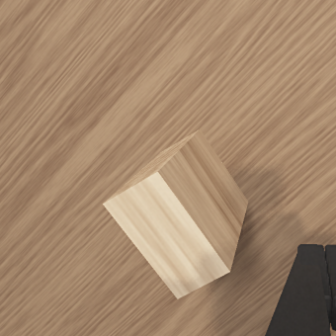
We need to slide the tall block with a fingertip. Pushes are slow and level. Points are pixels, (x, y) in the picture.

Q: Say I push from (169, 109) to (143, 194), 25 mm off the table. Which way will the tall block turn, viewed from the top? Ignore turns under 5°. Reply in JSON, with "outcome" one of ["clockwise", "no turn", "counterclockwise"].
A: {"outcome": "counterclockwise"}
